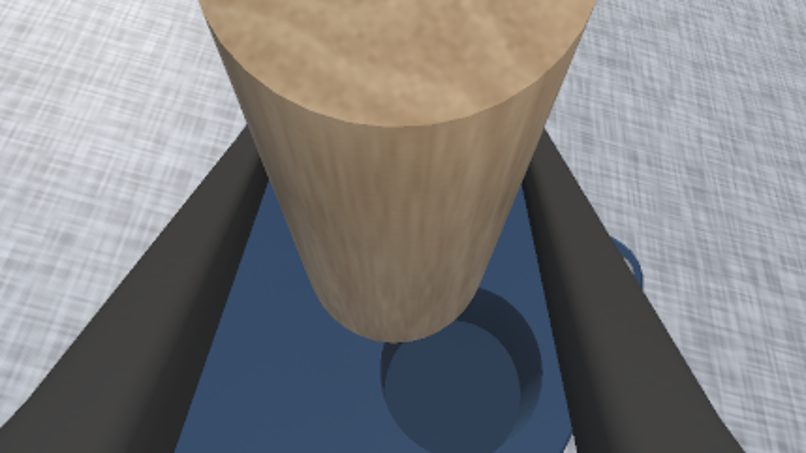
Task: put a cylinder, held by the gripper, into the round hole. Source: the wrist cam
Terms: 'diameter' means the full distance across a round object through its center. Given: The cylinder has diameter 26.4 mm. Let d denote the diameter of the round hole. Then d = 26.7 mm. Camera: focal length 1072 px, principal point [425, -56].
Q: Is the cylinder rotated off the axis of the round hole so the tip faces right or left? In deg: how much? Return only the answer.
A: 1° left
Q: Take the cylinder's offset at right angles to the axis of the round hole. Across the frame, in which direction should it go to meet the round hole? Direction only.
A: right
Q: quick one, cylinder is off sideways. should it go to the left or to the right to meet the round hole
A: to the right
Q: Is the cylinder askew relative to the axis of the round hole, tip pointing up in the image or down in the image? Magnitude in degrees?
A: 1° up
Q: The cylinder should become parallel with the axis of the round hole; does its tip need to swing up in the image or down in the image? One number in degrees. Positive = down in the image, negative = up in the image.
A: 1
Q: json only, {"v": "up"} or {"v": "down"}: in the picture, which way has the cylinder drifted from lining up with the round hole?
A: {"v": "up"}
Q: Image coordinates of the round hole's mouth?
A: [461, 369]
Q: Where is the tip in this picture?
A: [395, 246]
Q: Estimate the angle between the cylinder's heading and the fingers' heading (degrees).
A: 37
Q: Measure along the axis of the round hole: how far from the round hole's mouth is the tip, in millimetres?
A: Hard to tell when looking along the axis: roughly 12 to 32 mm. A look from the side would help.
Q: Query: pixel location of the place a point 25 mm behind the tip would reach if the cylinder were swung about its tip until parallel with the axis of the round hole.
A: [394, 203]
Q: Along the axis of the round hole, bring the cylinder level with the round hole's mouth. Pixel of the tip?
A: [397, 283]
